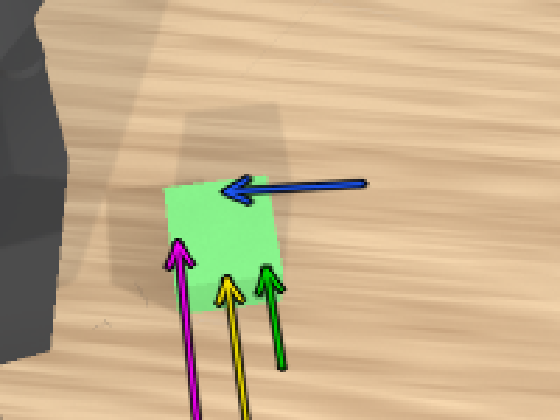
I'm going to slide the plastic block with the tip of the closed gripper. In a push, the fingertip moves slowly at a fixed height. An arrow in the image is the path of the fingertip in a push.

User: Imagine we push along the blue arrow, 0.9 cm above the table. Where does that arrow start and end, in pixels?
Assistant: From [363, 183] to [225, 191]

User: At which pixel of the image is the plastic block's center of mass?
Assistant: [223, 244]

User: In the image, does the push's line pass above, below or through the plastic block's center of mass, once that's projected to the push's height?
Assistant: Above it

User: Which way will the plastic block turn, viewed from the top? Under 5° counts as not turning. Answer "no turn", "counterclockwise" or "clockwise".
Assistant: counterclockwise
